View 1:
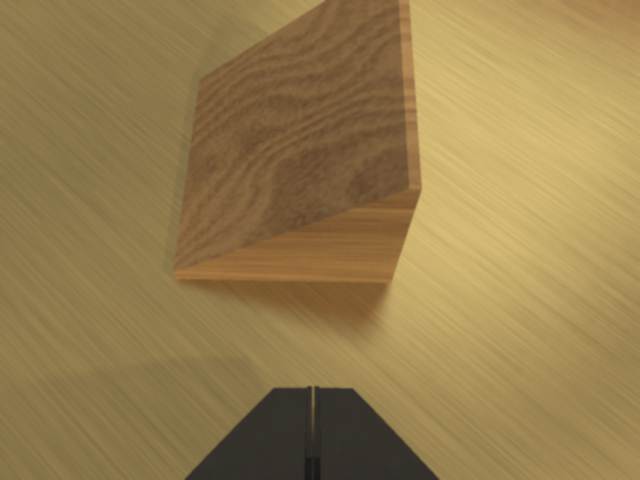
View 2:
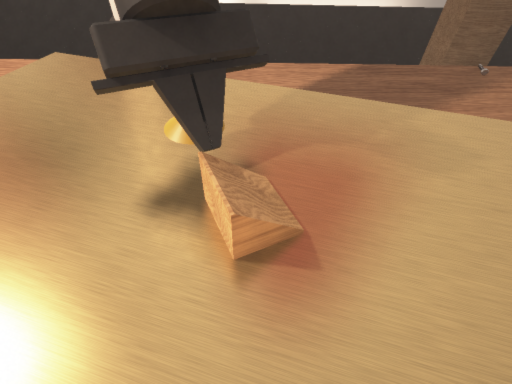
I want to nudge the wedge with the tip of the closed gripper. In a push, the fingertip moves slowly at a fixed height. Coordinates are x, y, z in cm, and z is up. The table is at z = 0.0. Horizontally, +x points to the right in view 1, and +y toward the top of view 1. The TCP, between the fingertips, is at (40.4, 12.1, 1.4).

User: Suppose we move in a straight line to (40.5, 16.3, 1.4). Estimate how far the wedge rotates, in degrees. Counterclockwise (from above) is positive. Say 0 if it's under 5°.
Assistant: 0

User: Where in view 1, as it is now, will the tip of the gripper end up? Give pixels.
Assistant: (318, 207)

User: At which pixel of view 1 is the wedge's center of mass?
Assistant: (317, 143)

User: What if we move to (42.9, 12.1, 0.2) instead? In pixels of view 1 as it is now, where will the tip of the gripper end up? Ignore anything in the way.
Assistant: (441, 433)

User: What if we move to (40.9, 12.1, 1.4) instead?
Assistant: (340, 423)
